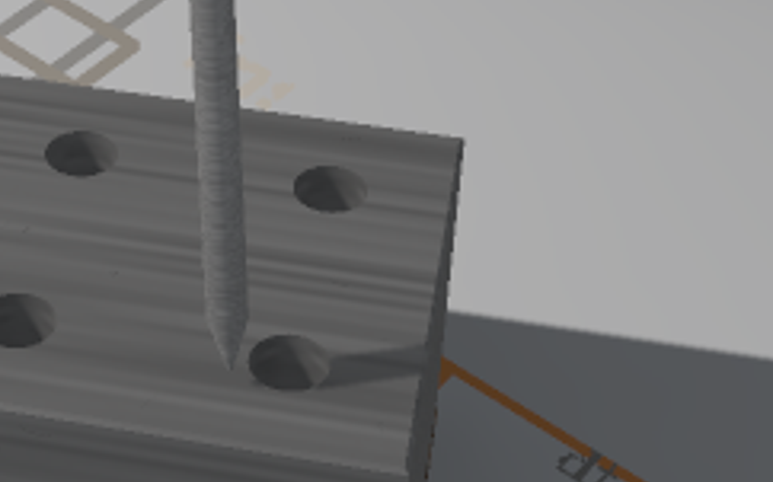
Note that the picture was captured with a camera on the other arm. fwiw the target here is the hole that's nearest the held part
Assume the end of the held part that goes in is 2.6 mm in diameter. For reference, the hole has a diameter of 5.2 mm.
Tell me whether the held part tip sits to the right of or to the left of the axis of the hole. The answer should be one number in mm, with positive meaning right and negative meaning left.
-4

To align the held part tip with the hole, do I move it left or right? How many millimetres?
right, 4 mm

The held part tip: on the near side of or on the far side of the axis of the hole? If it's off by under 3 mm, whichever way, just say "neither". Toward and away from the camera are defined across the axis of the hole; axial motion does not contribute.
neither

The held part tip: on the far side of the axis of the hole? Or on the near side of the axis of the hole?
near side

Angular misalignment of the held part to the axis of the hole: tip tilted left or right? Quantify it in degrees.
right, 4°

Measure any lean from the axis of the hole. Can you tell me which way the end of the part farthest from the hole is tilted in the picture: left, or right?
Left

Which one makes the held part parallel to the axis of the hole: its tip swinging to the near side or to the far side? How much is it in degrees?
far side, 5°

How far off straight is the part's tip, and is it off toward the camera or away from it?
5°, toward the camera
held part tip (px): (230, 368)
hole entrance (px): (289, 362)
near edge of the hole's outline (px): (288, 391)
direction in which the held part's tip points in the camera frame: [0.05, 0.89, 0.45]
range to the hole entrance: 15.0 cm
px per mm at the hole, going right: 16.0
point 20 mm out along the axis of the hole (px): (304, 107)
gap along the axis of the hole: 1 mm
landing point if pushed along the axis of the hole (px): (229, 384)
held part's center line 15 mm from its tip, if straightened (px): (237, 177)
